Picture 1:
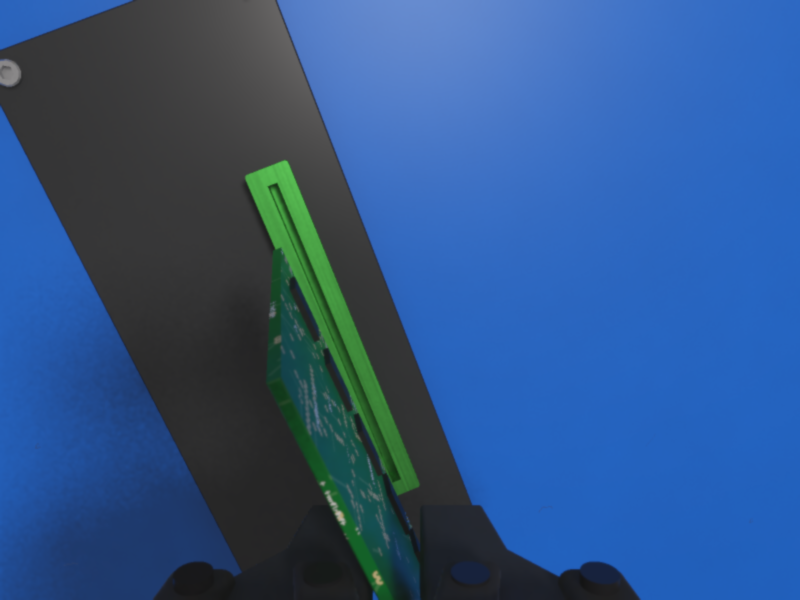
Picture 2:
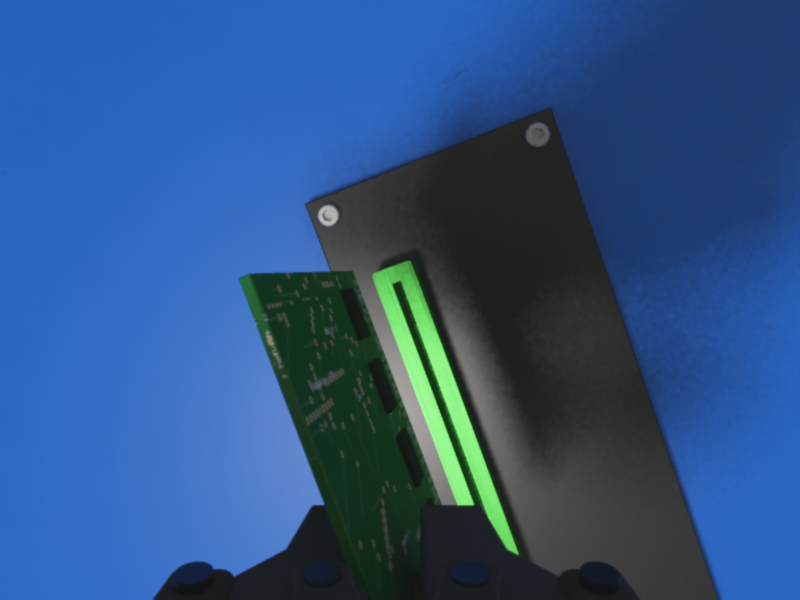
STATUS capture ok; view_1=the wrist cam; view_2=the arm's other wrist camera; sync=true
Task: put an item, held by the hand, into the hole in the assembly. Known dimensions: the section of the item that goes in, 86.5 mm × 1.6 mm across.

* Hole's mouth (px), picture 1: x=338, y=342
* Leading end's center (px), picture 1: x=367, y=441
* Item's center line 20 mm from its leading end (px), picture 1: x=381, y=500
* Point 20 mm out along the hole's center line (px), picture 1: x=343, y=367
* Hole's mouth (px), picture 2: x=452, y=434
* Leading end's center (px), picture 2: x=425, y=471
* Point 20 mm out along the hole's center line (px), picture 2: x=448, y=462
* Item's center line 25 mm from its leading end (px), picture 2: x=407, y=517
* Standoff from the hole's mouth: 44 mm
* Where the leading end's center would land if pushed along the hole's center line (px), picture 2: x=440, y=406
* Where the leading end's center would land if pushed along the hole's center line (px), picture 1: x=351, y=369

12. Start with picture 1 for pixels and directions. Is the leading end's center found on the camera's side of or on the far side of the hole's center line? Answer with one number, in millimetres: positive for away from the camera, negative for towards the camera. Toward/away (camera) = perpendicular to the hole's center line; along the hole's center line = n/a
8

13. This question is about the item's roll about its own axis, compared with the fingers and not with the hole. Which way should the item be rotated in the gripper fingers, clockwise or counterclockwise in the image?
Clockwise

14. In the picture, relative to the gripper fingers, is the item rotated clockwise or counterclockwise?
It's rotated counterclockwise.

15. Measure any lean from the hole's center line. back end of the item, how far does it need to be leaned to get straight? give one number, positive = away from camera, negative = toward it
-5°

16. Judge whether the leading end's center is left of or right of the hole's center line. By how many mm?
2 mm right

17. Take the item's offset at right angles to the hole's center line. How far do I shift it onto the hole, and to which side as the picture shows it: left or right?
2 mm to the left

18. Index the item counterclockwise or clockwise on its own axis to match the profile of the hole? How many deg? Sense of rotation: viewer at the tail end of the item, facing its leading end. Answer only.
1 degree clockwise

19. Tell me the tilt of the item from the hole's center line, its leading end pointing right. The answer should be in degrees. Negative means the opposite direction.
-1

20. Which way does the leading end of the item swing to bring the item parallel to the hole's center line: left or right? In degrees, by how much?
1 degree right
